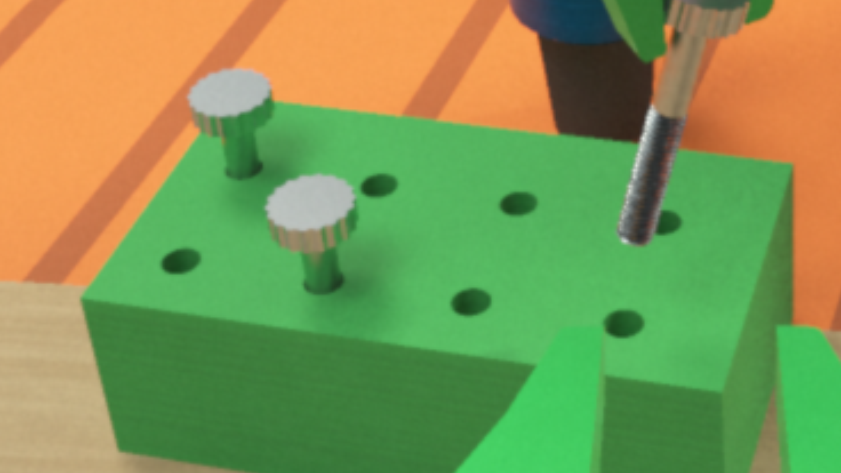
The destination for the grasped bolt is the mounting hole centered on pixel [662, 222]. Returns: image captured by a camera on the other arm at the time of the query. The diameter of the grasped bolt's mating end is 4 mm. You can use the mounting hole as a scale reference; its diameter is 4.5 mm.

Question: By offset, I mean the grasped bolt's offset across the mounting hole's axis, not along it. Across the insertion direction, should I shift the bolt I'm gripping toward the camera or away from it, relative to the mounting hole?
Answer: I should shift it away from the camera.

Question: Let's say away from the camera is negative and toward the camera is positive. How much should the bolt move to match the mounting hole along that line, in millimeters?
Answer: -16 mm

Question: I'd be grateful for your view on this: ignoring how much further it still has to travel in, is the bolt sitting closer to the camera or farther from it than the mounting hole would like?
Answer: closer

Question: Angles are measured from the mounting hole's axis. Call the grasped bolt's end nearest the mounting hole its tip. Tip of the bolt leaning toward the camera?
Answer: Yes

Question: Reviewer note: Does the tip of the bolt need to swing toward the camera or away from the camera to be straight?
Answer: The tip needs to swing 5.9° away from the camera.

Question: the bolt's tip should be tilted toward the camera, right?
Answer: no

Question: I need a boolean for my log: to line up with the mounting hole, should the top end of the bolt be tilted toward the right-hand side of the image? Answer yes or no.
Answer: no

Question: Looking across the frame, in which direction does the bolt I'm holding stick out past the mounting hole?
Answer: To the left.
